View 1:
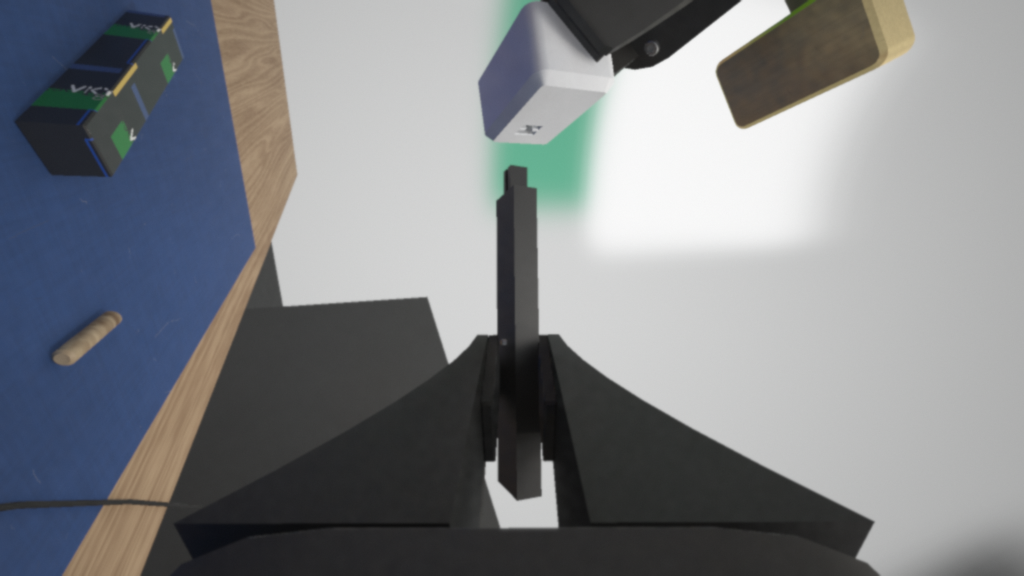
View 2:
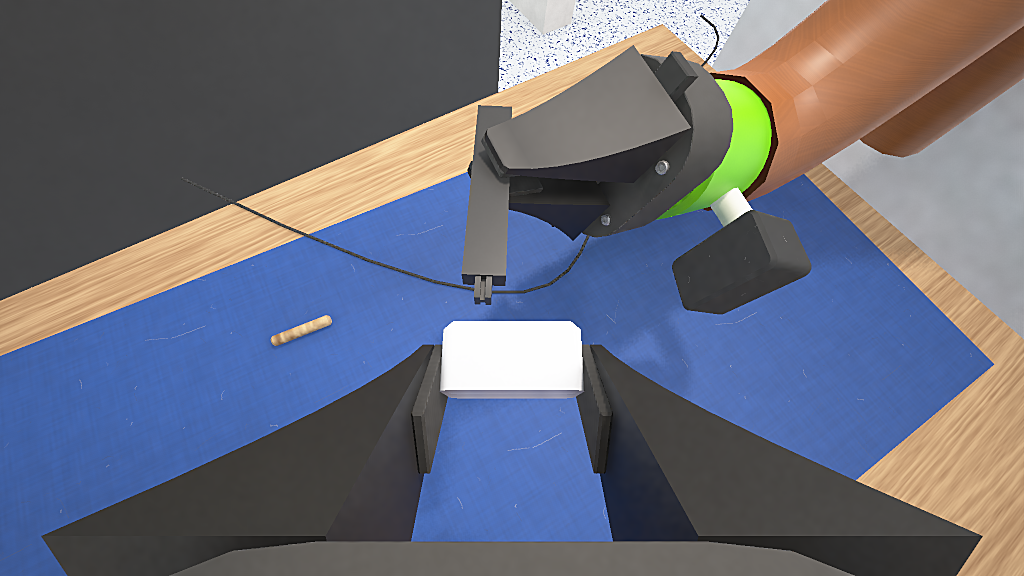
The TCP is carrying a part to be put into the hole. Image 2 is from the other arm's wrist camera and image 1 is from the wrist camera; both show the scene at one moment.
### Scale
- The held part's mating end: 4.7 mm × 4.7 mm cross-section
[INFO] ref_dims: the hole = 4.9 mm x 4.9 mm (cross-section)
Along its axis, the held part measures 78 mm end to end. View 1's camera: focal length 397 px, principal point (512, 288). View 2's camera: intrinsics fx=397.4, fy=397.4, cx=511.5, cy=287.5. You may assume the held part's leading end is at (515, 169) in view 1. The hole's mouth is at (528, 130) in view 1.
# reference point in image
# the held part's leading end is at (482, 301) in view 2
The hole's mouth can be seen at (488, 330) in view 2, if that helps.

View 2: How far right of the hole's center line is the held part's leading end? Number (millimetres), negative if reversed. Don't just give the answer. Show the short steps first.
Tip at (482, 301), hole at (488, 330)
Gap along the axis ≈ 9.5 mm
Pushed straight in, it lands at (481, 334)
Its miss has a component of 6.5 px left
Scale that way ≈ 3.82 px/mm
Offset = 6.5 / 3.82 = 1.7 mm
Final answer: -1.7
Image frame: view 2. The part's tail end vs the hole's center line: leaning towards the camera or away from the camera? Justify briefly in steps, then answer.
Tip at (482, 301)
50 mm back along its center line: (491, 168)
If it were straight, that would be at (486, 152)
The difference has a component of 14.0 px away from the camera
At about 1.98 px/mm, that's 14.0 / 1.98 = 7.1 mm
Its tail end leans asin(7.1 / 50) = 8° that way, so its tip points towards the camera
Final answer: Away
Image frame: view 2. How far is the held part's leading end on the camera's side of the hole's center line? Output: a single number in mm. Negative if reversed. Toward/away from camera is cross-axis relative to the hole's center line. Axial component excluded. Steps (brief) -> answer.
View 2: tip at (482, 301), hole at (488, 330)
View 1: tip at (515, 169), hole at (528, 130)
Let g be the gap along the axis, d the offset away from view 2's camera, and s the offset to the right in view 2
s ≈ -1.7 mm
In view 2 it looks 8.1 mm out along the axis: 0.97 g - 0.24 d = 8.1
In view 1 it looks -4.6 mm across the axis (right is positive): -0.9 d + 0.44 s = -4.6
Solving: g = 9.4 mm, d = 4.3 mm
Final answer: -4.3
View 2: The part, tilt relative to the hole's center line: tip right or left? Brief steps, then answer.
Tip at (482, 301)
50 mm back along its center line: (491, 168)
If it were straight, that would be at (486, 152)
The difference has a component of 5.2 px right
At about 3.06 px/mm, that's 5.2 / 3.06 = 1.7 mm
Its tail end leans asin(1.7 / 50) = 2° that way, so its tip points left
Final answer: Left
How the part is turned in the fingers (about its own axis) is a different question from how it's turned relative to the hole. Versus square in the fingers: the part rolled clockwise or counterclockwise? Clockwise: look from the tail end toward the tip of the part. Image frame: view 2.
Clockwise
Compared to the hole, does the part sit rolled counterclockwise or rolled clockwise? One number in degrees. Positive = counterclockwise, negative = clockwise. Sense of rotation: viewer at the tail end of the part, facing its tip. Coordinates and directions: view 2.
2
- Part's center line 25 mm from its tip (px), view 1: (516, 266)
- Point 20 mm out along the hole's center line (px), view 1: (538, 207)
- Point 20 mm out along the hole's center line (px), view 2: (489, 259)
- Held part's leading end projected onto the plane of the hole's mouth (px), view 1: (510, 132)
